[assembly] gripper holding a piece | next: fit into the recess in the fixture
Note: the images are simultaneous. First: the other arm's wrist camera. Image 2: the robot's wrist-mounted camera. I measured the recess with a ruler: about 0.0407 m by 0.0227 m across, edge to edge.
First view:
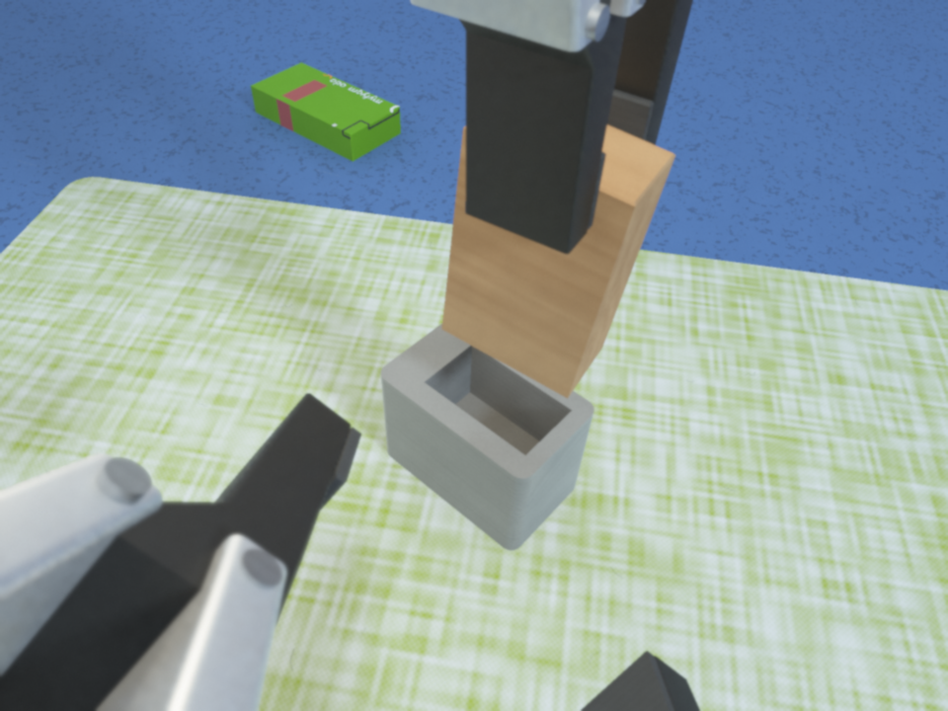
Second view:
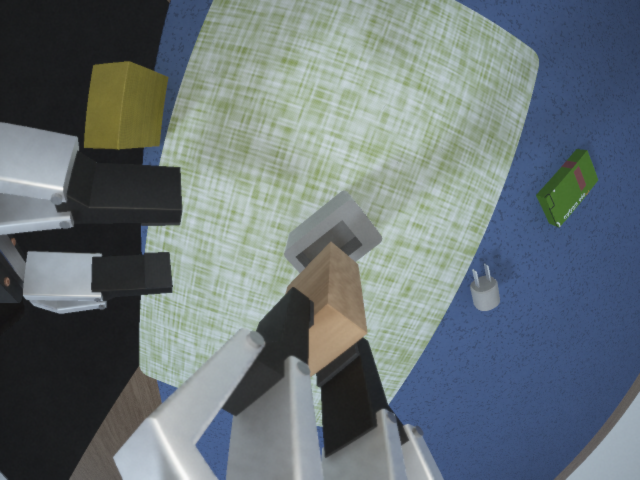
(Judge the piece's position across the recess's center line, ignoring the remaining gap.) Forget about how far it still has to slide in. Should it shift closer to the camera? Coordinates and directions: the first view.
No

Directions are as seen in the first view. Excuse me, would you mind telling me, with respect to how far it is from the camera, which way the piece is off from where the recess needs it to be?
Too near the camera

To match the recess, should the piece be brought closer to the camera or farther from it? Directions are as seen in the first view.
Farther

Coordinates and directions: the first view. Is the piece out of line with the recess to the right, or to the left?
right

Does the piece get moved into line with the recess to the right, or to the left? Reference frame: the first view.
left

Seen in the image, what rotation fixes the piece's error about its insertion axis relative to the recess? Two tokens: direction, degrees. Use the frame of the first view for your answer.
clockwise 10

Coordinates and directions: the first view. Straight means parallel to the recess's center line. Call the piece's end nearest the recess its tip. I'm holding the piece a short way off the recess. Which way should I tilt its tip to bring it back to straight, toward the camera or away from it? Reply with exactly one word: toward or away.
toward

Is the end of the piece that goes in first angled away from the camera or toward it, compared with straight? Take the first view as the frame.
away

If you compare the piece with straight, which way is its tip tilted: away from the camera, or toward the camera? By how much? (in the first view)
Away from the camera, 3 degrees

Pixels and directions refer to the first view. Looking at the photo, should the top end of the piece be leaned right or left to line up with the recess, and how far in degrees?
Left, 4°

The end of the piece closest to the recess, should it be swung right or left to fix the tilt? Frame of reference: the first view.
It should be swung right.

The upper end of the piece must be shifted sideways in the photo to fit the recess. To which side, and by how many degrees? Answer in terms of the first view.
Left, 4°
